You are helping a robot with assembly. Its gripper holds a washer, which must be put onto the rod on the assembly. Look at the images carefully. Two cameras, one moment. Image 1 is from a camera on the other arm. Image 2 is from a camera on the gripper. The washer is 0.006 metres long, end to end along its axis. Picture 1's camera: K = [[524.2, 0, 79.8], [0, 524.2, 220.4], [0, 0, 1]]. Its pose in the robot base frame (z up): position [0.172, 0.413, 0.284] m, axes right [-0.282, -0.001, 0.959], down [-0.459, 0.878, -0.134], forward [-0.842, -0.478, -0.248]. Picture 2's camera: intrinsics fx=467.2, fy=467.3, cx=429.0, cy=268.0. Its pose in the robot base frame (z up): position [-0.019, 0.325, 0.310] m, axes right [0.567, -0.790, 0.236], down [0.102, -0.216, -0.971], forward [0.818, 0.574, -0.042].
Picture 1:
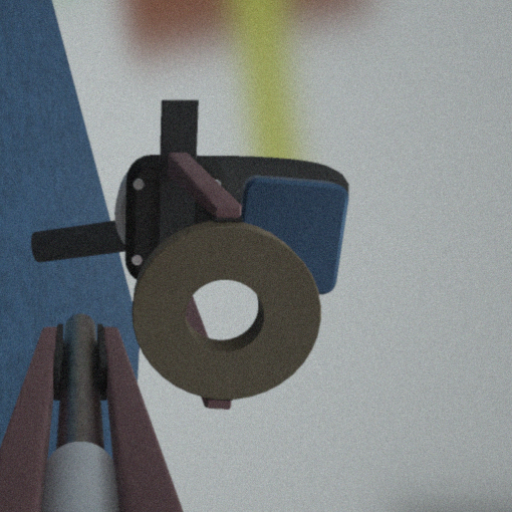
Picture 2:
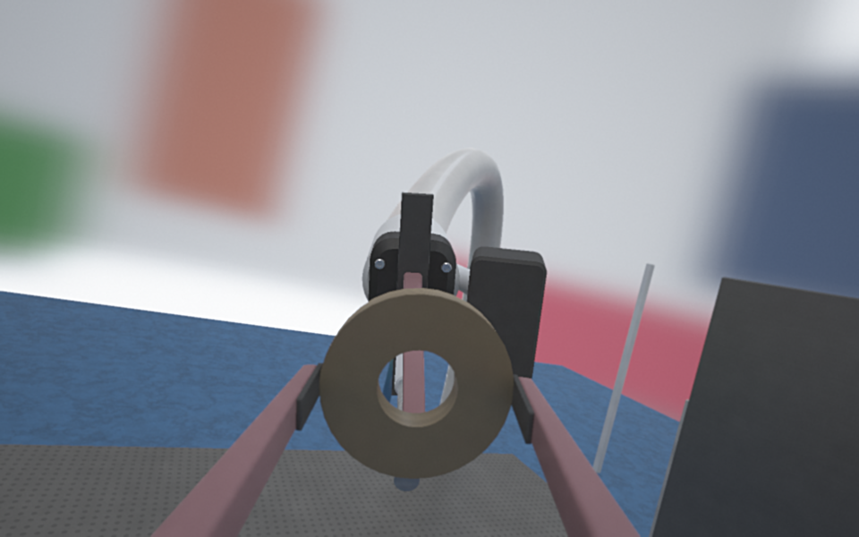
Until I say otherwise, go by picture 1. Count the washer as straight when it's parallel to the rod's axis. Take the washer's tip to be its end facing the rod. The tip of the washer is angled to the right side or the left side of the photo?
It is angled to the left side.
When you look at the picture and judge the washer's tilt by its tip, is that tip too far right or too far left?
The tip is too far left.
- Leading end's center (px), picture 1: [224, 316]
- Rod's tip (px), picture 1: [80, 328]
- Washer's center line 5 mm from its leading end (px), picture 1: [221, 307]
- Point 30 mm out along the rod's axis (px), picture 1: [80, 281]
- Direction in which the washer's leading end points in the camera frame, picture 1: [-0.13, 0.20, -0.97]
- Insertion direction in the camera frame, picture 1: [0.00, 0.20, -0.98]
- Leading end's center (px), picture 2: [416, 377]
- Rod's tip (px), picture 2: [406, 480]
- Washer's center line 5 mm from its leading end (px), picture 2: [417, 387]
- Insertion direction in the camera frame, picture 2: [-0.04, -0.27, 0.96]
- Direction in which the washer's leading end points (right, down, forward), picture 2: [-0.06, -0.15, 0.99]
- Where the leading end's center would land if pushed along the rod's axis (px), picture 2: [416, 366]
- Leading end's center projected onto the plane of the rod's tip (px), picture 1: [231, 325]
